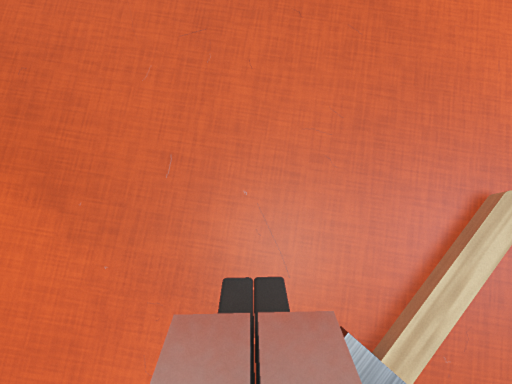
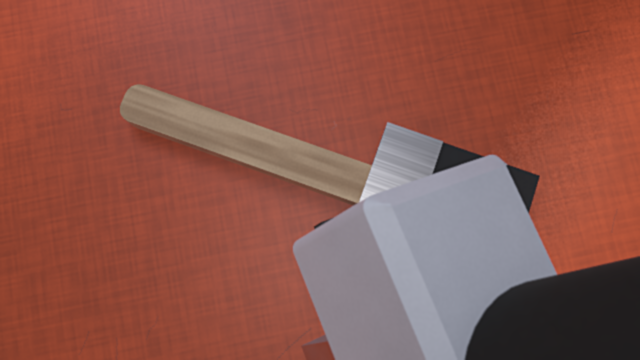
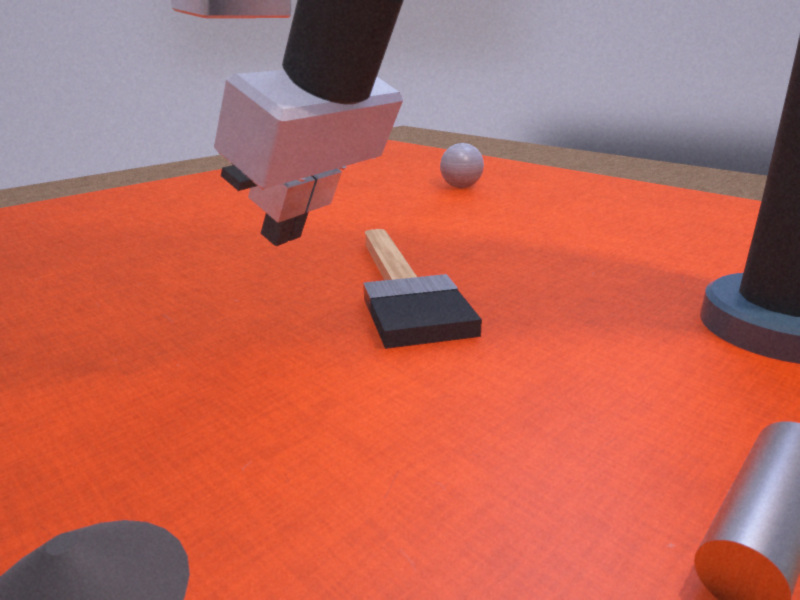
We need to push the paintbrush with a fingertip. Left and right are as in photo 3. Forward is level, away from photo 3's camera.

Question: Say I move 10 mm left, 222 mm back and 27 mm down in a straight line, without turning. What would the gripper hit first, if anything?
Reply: Nothing
